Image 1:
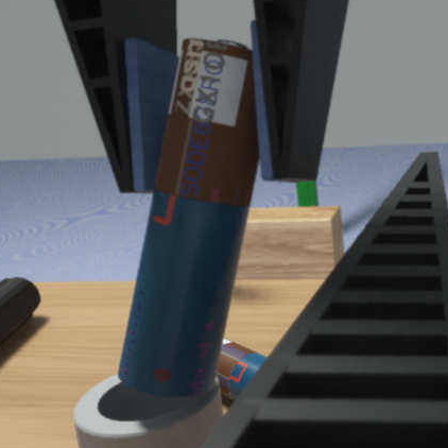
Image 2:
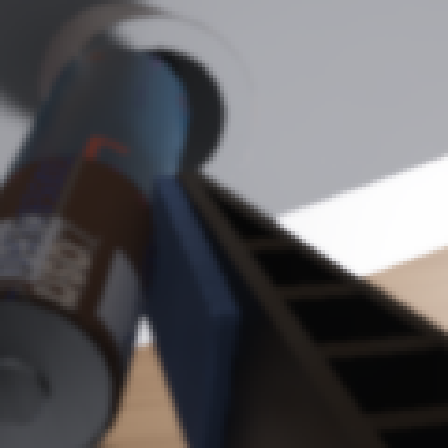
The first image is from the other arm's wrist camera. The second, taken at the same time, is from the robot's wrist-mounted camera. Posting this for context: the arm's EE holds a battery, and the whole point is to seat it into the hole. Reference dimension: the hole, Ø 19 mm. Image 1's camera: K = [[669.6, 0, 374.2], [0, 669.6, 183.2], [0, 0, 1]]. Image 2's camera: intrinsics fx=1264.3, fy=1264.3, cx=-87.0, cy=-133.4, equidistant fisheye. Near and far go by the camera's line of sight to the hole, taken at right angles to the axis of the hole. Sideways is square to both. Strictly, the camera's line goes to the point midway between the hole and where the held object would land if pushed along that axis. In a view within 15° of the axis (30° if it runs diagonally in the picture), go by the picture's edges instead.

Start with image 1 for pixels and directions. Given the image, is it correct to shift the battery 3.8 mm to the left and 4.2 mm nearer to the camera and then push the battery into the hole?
Not yet. That move goes the wrong way. Tilt the battery's back end 18° to the left and 5° nearer to the camera, pivoting on its tip. Move the battery 3.8 mm to the left and 4.2 mm further from the camera. Then push it straight in.
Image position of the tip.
[166, 380]
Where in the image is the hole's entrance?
[148, 394]
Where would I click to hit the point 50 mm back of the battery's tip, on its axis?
[216, 127]
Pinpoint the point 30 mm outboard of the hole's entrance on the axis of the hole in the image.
[125, 251]
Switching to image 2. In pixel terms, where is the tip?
[118, 111]
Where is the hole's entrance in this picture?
[155, 118]
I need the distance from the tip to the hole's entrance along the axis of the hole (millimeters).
4.3 mm
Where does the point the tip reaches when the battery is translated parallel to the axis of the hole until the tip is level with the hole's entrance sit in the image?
[115, 107]
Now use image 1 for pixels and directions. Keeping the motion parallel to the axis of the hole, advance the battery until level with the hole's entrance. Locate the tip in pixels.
[169, 399]
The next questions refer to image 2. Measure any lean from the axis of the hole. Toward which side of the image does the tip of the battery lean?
Right
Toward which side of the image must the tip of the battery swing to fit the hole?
Left
